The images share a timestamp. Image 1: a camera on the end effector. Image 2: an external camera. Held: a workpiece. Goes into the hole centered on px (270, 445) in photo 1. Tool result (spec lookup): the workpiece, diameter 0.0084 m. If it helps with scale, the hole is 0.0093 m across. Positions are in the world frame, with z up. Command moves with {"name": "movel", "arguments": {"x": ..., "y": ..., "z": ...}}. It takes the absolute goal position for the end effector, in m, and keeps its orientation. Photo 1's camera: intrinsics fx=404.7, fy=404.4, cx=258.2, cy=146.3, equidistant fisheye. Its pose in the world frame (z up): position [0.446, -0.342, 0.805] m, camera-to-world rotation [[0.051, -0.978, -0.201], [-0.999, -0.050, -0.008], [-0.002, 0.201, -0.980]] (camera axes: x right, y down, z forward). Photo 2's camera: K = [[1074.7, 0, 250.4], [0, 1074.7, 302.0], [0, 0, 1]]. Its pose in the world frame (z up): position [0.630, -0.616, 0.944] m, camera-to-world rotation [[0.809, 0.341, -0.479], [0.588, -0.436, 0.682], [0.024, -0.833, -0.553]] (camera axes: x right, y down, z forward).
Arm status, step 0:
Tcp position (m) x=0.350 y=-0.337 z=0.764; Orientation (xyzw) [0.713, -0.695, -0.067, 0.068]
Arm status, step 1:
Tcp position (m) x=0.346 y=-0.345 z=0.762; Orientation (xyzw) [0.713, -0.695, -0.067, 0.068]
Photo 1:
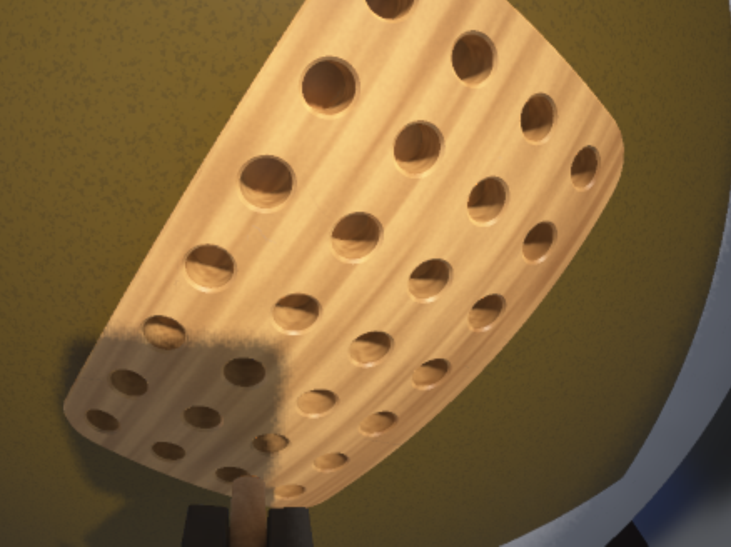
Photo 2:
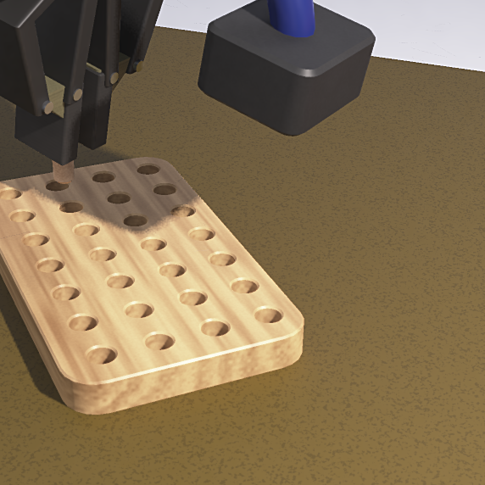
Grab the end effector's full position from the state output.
x=0.346 y=-0.345 z=0.762
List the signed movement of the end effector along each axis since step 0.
x=-0.004 y=-0.008 z=-0.002
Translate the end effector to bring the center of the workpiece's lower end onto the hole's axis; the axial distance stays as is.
{"name": "movel", "arguments": {"x": 0.354, "y": -0.350, "z": 0.762}}
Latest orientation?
[0.713, -0.695, -0.067, 0.068]
